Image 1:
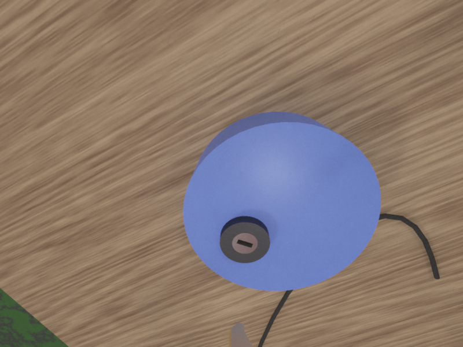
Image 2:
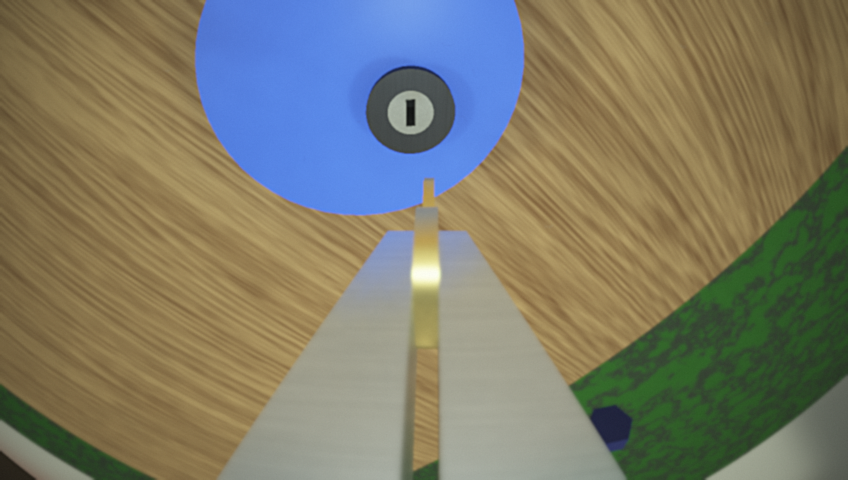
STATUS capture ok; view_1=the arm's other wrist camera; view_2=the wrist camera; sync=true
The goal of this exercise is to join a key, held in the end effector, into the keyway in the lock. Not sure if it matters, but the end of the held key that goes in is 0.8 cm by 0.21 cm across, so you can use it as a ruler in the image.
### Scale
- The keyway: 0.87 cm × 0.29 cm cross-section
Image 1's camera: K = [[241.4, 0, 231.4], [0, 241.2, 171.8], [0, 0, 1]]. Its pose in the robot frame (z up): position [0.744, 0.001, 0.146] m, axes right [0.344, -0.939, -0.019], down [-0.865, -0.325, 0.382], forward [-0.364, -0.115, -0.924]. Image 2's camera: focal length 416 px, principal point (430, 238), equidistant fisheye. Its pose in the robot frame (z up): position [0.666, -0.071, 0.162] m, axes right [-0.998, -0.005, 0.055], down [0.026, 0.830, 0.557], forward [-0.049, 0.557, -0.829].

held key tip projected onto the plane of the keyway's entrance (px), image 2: (421, 119)
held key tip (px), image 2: (429, 182)
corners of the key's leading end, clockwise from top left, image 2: (424, 177), (434, 177), (434, 187), (424, 187)
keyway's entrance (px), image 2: (410, 112)
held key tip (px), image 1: (240, 325)
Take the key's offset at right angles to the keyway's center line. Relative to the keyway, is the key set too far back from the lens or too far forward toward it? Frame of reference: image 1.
Too far back from the lens, 2 mm.
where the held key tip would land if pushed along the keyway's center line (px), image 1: (239, 246)
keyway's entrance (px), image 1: (244, 243)
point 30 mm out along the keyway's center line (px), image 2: (412, 148)
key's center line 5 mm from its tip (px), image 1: (240, 337)
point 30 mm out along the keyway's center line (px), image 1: (247, 288)
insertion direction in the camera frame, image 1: [0.02, -0.38, 0.92]
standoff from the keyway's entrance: 45 mm
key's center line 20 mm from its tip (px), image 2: (428, 234)
